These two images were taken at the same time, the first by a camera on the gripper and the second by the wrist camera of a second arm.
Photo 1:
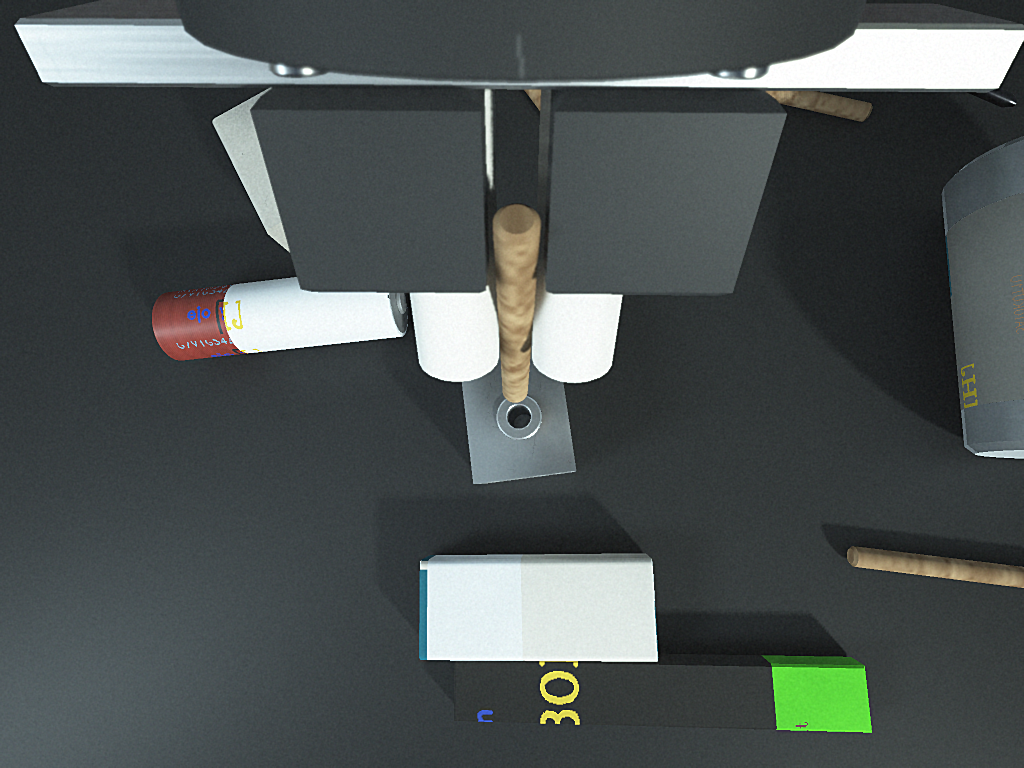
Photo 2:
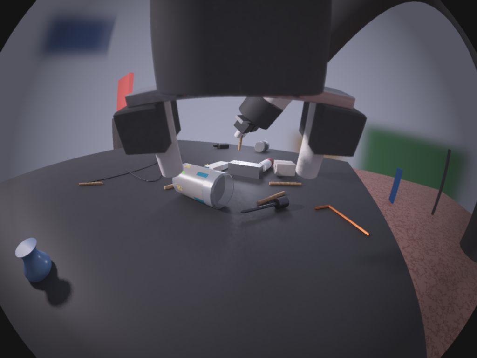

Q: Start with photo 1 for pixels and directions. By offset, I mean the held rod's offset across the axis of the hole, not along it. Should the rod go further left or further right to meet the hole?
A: left
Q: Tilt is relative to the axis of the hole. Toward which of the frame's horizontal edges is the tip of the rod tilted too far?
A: Toward the bottom edge
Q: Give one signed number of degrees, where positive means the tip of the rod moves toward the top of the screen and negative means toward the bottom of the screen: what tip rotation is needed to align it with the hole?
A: 9
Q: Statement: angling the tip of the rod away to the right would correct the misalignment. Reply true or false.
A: true
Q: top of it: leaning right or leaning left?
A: right
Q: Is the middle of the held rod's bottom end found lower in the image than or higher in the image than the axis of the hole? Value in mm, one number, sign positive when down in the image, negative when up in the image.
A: -3
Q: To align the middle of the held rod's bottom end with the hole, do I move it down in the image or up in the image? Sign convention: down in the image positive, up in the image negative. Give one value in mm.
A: 3
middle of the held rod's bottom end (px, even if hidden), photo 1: [515, 391]
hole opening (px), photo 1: [518, 416]
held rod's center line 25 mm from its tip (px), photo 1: [515, 345]
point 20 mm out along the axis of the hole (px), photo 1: [512, 406]
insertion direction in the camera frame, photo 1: [0.08, 0.17, 0.98]
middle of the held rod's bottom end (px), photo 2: [239, 150]
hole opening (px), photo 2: [237, 161]
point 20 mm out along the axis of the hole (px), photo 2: [238, 152]
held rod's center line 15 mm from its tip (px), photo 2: [240, 142]
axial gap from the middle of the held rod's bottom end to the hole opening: 25 mm
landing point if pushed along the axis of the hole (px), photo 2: [238, 162]
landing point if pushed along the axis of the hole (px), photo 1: [522, 406]
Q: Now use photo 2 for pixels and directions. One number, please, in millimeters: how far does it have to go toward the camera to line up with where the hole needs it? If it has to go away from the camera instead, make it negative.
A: -2 mm
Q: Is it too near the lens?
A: Yes
